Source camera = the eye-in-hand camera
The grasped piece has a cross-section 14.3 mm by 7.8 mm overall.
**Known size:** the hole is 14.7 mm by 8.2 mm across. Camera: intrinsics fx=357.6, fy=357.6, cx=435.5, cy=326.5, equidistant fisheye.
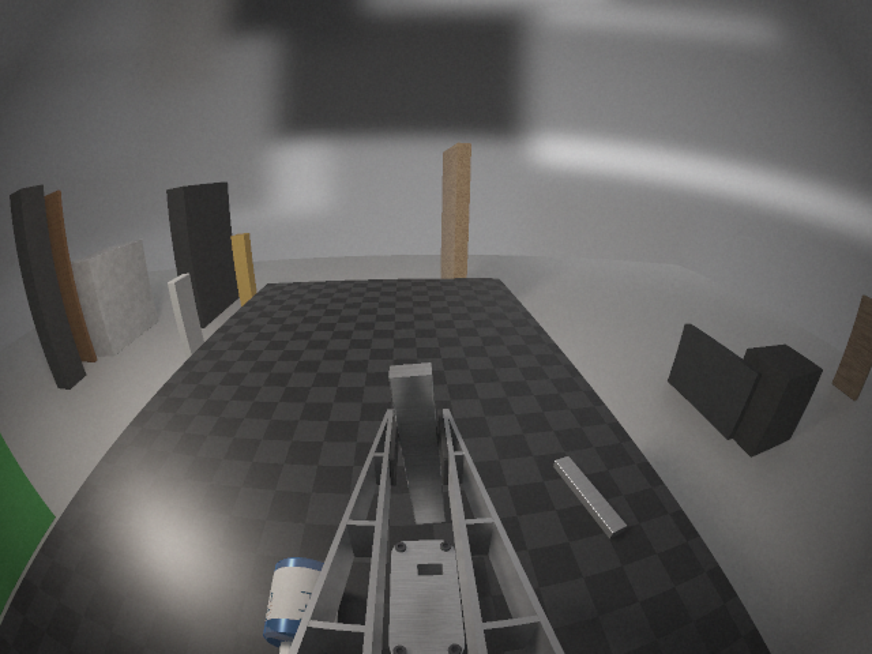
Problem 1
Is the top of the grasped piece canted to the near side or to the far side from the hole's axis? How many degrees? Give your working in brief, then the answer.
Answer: If it were straight, the grasped piece would be seen about 36° from end-on
It's seen about 35° from end-on
Its top leans 36 - 35 = 1° to the near side, so its leading end points to the far side
Final answer: 1° to the near side

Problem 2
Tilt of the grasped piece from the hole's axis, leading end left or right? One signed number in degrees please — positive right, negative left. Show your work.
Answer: Leading end at [430, 516]
50 mm back along its center line: [419, 442]
If it were straight, that would be at [431, 441]
The difference has a component of 11.3 px left
At about 2.6 px/mm, that's 11.3 / 2.6 = 4.3 mm
Its top leans asin(4.3 / 50) = 5° that way, so its leading end points right
Final answer: 5

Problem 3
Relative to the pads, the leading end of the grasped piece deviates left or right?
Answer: right
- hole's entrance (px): [430, 569]
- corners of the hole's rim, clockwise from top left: [417, 563], [442, 563], [443, 574], [417, 575]
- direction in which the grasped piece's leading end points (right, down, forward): [0.07, 0.91, 0.42]
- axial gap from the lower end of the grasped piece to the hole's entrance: 52.6 mm
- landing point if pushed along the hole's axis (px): [430, 566]
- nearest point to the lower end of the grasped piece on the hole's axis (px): [430, 520]
